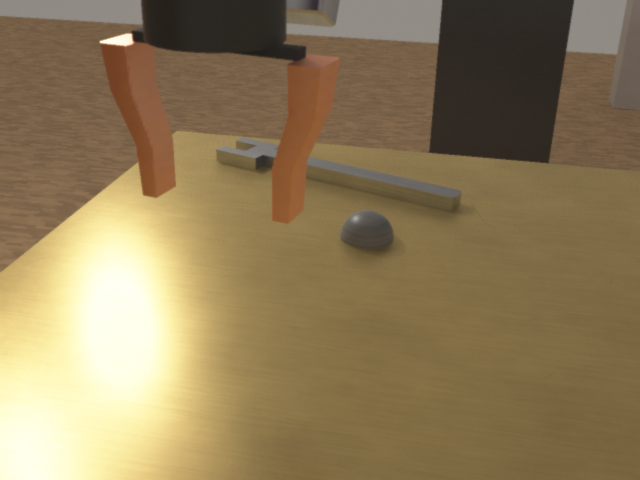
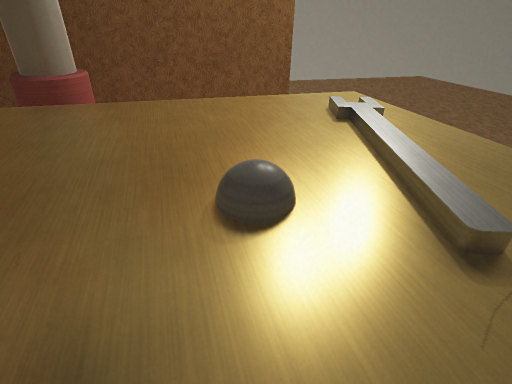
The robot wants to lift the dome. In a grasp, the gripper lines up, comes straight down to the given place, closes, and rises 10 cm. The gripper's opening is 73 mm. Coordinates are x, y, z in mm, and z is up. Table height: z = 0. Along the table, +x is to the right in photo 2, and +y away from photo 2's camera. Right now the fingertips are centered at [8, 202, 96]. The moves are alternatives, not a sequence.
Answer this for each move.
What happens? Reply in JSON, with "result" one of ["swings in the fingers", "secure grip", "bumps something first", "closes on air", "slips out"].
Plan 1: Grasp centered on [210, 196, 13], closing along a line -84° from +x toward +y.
{"result": "slips out"}
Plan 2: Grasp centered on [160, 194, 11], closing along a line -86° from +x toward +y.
{"result": "closes on air"}
